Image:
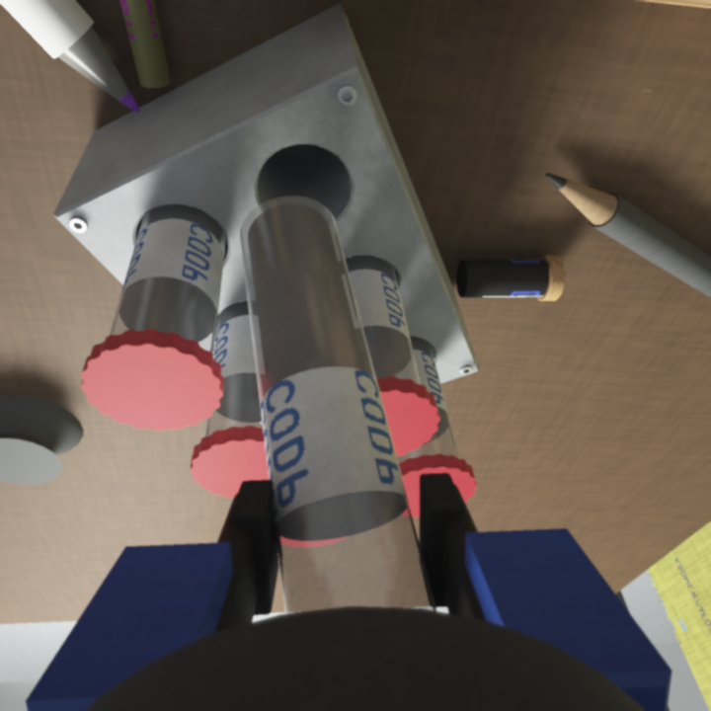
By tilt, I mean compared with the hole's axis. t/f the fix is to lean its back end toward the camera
true
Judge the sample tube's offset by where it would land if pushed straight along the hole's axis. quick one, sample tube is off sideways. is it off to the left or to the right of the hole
to the left
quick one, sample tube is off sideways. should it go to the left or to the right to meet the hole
to the right
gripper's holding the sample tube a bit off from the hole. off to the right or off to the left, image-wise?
to the left
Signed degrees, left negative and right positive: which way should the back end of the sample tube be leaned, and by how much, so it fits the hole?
-6°
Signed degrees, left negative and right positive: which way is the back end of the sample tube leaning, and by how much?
+6°
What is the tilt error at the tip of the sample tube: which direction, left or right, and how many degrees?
Left, 6°
